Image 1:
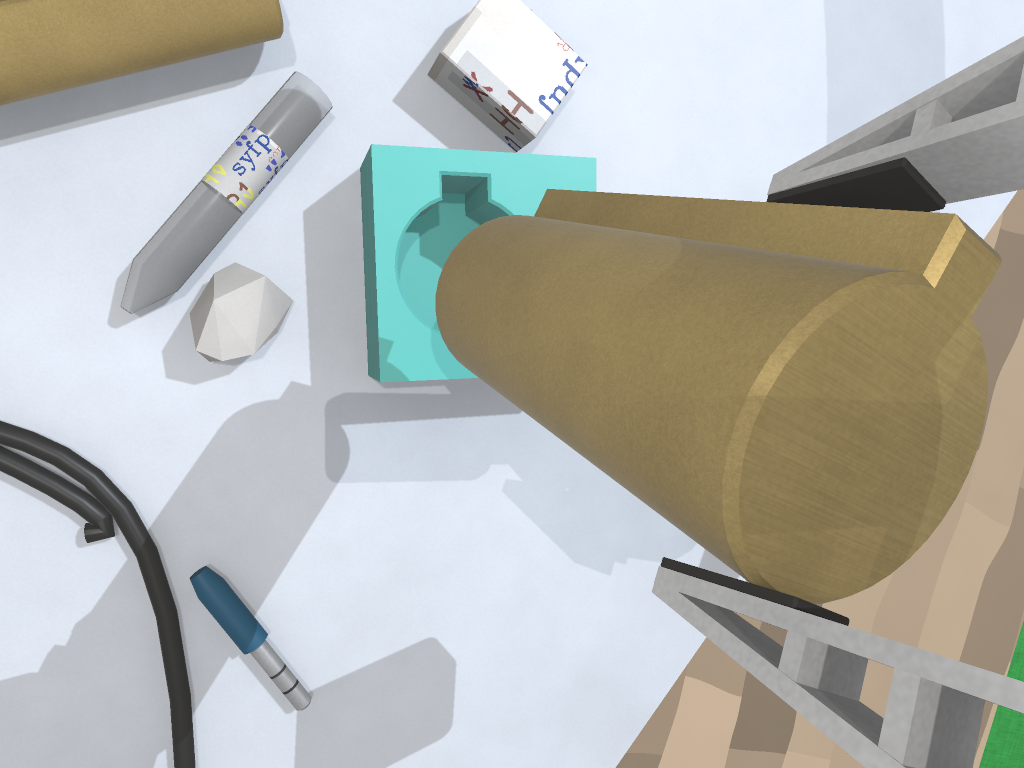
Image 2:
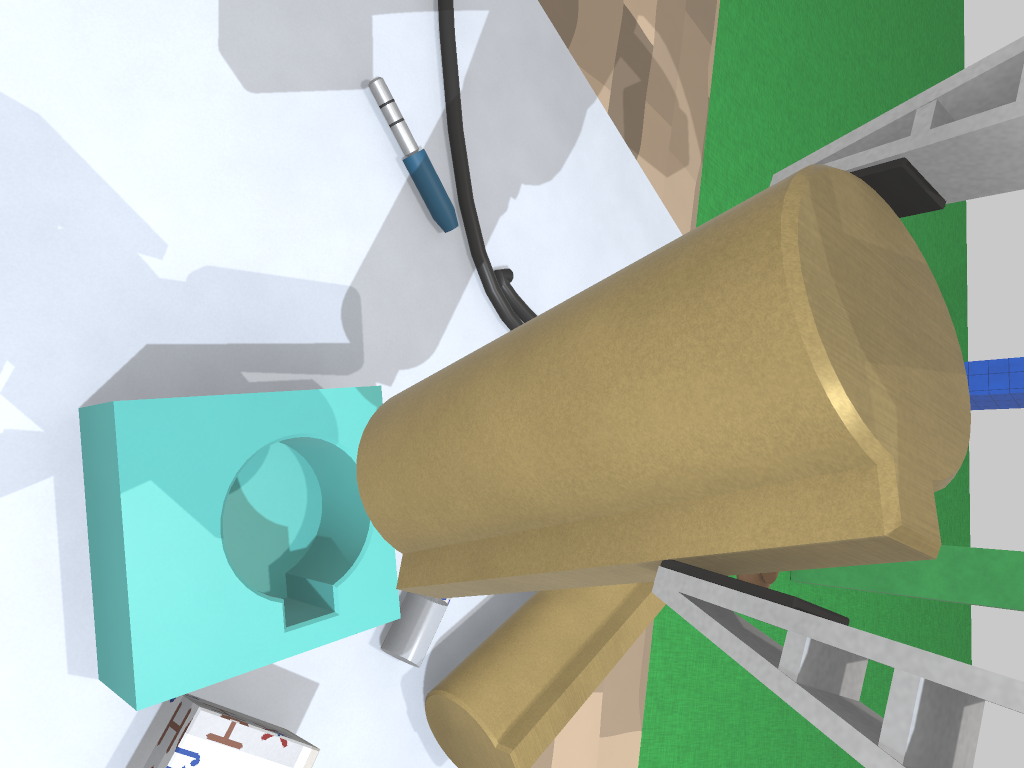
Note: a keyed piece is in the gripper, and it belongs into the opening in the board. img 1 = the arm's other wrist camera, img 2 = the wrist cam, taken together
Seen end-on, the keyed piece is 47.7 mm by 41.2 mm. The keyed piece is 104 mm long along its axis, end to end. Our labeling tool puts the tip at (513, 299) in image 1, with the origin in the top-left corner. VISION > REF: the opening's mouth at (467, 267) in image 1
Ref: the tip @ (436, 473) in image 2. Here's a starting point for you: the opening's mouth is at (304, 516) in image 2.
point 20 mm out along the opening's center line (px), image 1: (484, 261)
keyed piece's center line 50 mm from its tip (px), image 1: (622, 345)
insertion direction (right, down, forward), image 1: [-0.31, -0.08, 0.95]
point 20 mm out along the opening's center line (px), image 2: (341, 521)
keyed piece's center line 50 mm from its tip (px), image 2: (583, 423)
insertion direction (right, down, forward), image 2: [-0.70, 0.08, 0.71]
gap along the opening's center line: 58 mm
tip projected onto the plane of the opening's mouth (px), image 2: (312, 470)
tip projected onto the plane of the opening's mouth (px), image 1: (457, 307)
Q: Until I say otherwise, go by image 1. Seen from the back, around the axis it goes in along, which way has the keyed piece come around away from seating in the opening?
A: Clockwise
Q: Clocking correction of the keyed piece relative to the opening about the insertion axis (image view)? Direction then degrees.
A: CCW 25.0 deg
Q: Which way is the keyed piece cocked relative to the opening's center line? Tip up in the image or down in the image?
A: up
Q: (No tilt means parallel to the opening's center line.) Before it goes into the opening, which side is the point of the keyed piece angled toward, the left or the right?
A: It's angled toward the left.
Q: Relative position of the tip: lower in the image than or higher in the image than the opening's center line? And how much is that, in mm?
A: lower, 13 mm
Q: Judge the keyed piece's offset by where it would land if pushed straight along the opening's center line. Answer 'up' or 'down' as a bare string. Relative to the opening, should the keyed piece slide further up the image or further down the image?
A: up
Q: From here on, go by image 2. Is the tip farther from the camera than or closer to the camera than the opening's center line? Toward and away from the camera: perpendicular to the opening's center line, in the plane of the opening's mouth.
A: farther
